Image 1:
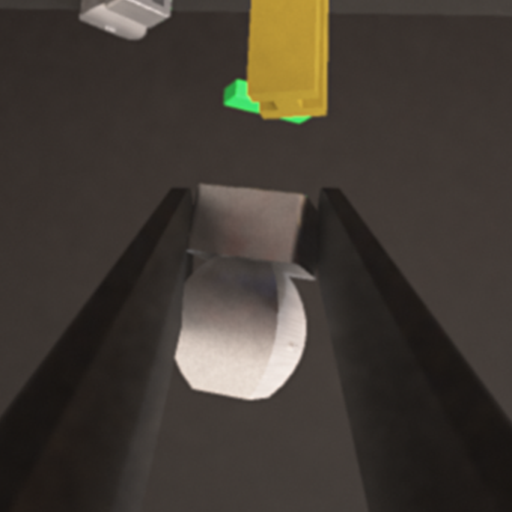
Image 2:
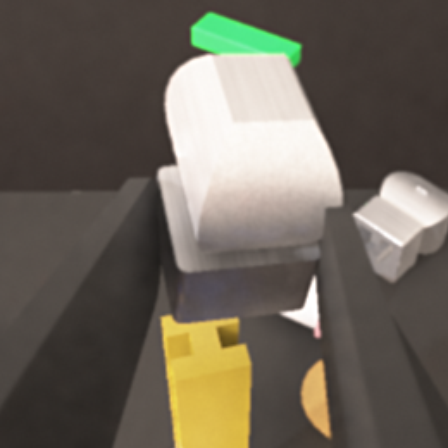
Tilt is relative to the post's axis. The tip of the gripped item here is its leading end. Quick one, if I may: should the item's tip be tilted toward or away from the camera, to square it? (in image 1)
Away
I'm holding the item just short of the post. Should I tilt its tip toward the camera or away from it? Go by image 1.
Away from the camera.
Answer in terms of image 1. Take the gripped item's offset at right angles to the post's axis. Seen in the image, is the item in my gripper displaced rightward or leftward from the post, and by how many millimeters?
Leftward, 5 mm
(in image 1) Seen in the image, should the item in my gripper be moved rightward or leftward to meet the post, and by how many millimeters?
Rightward, 5 mm
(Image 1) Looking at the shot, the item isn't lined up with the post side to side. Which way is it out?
Left
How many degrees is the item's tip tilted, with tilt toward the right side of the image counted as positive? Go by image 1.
7°
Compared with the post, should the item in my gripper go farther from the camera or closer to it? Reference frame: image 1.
It should go closer to the camera.
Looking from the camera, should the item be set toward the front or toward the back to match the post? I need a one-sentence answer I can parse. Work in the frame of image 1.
It should be set toward the front.
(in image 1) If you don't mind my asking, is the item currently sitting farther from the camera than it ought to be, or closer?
farther
